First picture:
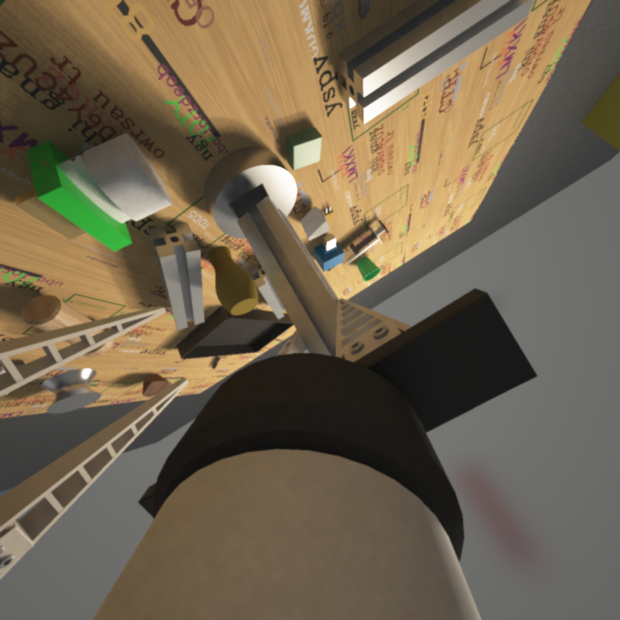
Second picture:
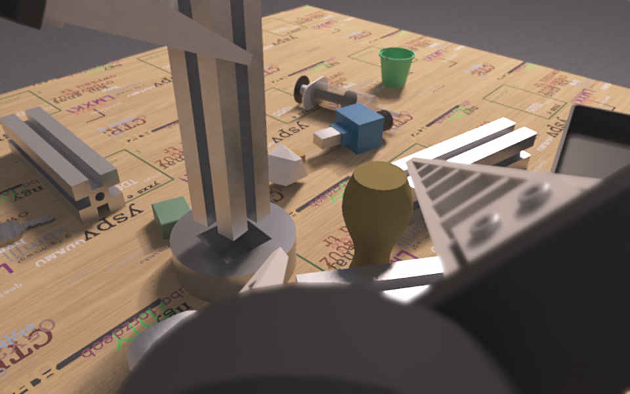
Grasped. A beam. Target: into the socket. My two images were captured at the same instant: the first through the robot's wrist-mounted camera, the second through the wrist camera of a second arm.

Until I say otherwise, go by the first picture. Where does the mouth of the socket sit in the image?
(252, 206)
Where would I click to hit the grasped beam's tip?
(262, 218)
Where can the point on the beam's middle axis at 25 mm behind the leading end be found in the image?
(275, 241)
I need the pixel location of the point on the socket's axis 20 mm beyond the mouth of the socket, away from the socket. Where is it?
(263, 224)
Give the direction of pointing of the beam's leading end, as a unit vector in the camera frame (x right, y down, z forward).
[-0.48, -0.82, 0.33]
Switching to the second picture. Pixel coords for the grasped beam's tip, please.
(232, 216)
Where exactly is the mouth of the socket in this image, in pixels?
(234, 237)
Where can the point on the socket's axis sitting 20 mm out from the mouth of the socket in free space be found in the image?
(231, 209)
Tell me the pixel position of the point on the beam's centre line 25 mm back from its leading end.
(228, 179)
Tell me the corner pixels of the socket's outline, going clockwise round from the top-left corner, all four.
(195, 235), (240, 214), (272, 238), (227, 263)
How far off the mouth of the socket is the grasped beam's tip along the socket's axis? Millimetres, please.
13.2 mm
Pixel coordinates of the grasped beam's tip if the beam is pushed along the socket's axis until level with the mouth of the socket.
(234, 234)
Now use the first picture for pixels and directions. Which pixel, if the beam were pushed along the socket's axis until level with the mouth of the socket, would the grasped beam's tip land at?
(255, 206)
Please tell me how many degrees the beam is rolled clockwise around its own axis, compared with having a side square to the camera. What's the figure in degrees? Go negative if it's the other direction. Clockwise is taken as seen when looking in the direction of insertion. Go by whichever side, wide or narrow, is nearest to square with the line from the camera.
-11.5
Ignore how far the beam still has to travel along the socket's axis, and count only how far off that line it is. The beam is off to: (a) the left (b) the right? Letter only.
b
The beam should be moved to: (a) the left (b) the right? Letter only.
a
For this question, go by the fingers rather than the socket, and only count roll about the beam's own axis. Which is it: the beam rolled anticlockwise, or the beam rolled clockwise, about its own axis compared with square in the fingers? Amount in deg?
0.0°
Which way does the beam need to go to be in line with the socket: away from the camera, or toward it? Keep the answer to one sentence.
It needs to go toward the camera.
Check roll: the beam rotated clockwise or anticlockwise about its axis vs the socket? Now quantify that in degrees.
11.5° anticlockwise
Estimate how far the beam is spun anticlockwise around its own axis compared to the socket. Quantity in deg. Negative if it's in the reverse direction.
11.5
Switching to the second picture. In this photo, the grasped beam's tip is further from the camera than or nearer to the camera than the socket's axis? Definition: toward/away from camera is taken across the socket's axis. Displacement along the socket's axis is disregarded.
Further
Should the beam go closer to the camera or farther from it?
Closer
